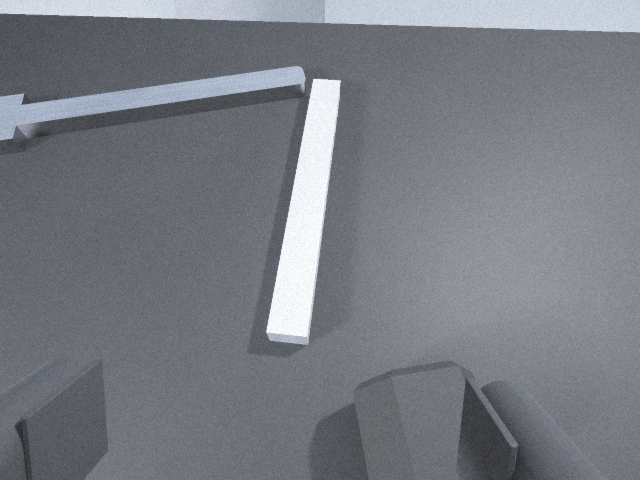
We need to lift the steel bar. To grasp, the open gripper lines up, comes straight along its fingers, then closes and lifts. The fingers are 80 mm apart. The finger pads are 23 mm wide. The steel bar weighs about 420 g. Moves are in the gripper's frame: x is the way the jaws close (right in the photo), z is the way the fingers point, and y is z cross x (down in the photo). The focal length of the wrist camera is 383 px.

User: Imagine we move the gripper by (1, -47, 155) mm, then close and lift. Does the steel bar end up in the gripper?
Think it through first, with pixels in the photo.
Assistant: Open fingertips: (253, 183) and (386, 188)
Their height above the table: 13 mm
Way in: clear.
The fingers overlap it by 12 mm from their tips.
Width at the pads: 19 mm
Once gripped, the pads press on it head-on.
Weight: about 420 g
Center of mass: (311, 188)
The pads can hold that.
Answer: Yes.

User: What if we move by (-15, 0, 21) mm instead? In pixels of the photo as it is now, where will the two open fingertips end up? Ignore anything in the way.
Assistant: (98, 358) and (382, 373)

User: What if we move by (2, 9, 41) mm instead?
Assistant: (185, 357) and (424, 369)

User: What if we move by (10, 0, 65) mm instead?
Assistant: (228, 309) and (433, 318)

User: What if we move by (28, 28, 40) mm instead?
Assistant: (261, 416) and (498, 429)
